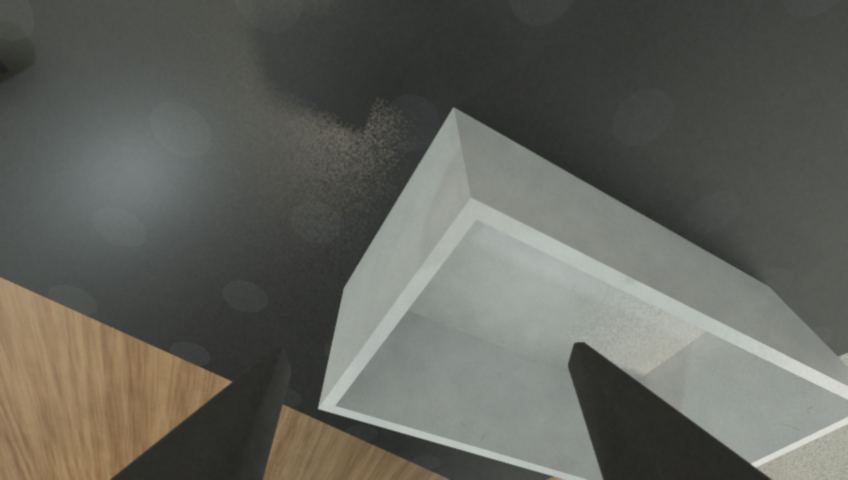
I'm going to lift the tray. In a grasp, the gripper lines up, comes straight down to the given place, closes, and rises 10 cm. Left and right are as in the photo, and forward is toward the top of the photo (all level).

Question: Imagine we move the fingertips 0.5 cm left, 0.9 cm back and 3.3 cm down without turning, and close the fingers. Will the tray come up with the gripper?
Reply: Yes.

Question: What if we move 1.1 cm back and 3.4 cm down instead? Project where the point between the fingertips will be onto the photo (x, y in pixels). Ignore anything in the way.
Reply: (426, 287)

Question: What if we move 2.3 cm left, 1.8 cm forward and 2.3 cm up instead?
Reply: (271, 407)
